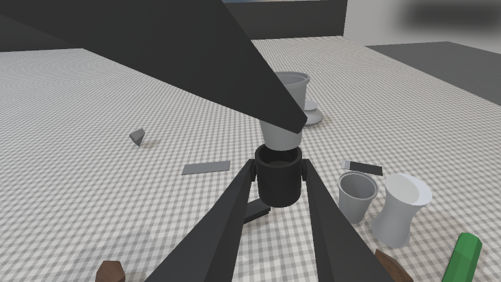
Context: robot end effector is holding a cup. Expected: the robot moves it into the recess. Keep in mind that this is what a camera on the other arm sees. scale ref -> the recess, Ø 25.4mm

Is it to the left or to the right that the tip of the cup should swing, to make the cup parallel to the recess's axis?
Left
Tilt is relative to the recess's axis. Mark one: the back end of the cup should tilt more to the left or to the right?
right
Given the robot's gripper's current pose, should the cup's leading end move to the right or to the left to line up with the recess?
Left
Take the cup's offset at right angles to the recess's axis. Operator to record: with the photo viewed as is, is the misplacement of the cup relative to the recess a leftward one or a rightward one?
Rightward
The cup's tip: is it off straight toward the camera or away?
Toward, by 2.8°.
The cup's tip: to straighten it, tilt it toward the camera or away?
Away, by 2.8°.
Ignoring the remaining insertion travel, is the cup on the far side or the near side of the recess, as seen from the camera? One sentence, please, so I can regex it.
It is on the far side.
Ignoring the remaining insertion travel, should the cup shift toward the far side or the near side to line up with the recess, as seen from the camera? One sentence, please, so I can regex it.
It should shift toward the near side.
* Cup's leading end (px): (283, 141)
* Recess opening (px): (278, 152)
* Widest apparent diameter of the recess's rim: 40 px
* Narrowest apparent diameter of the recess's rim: 23 px
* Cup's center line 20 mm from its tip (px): (280, 111)
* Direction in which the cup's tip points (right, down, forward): [0.06, 0.89, 0.45]
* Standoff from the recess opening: 7 mm
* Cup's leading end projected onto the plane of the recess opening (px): (283, 150)
